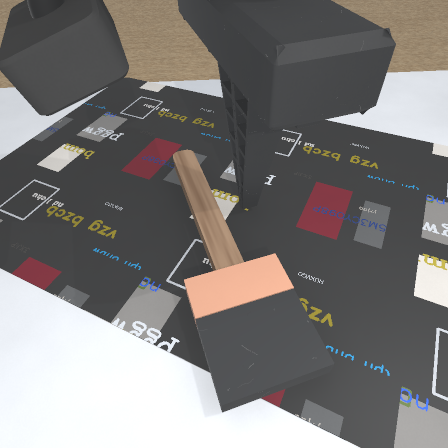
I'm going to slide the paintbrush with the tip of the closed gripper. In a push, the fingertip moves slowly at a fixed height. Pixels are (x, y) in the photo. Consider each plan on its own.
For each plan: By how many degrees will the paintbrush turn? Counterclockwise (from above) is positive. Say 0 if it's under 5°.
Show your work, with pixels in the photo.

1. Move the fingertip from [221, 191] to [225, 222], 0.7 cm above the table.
Center of mass: [229, 270]
The line of the push goes through the center of mass.
That leaves almost no lever to turn it.
Answer: 0

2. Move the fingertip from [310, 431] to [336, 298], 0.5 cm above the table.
Center of mass: [229, 270]
Looking along the push, its line passes 6.5 cm right of the center of mass.
Pushing on the right turns it counterclockwise.
Answer: 22

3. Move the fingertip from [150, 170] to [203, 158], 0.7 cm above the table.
Center of mass: [229, 270]
Looking along the push, its line passes 11.4 cm left of the center of mass.
Pushing on the left turns it clockwise.
Answer: -12

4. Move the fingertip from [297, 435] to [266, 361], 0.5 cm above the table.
Center of mass: [229, 270]
The line of the push goes through the center of mass.
That leaves almost no lever to turn it.
Answer: 0

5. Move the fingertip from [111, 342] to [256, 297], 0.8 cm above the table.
Center of mass: [229, 270]
Looking along the push, its line passes 2.4 cm right of the center of mass.
Pushing on the right turns it counterclockwise.
Answer: 19
